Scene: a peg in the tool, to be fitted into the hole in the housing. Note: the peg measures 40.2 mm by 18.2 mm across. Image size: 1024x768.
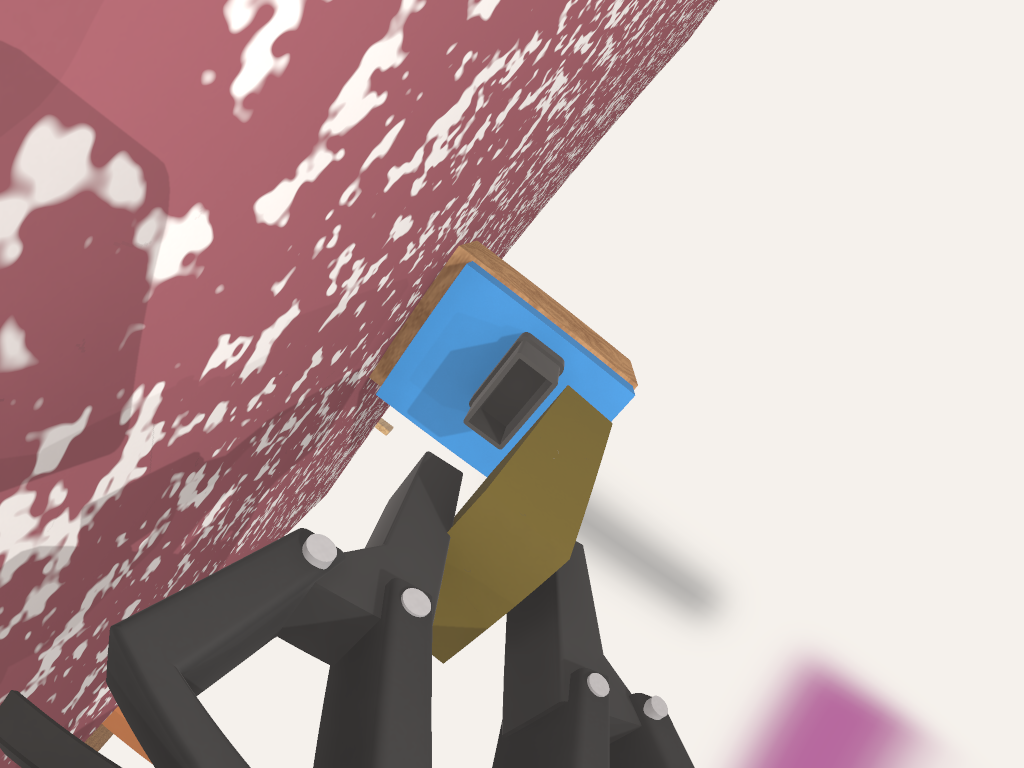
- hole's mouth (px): (509, 403)
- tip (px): (549, 448)
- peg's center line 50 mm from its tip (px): (505, 521)
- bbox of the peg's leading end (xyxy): [491, 384, 612, 506]
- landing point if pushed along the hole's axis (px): (560, 375)
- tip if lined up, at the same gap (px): (478, 484)
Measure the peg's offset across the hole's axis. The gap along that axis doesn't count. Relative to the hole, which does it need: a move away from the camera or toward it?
away
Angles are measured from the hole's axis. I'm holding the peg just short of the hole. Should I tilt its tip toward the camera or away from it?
Toward the camera.
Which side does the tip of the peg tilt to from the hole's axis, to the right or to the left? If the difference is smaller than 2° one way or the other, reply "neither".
right
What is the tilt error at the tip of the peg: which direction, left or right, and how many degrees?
Right, 9°
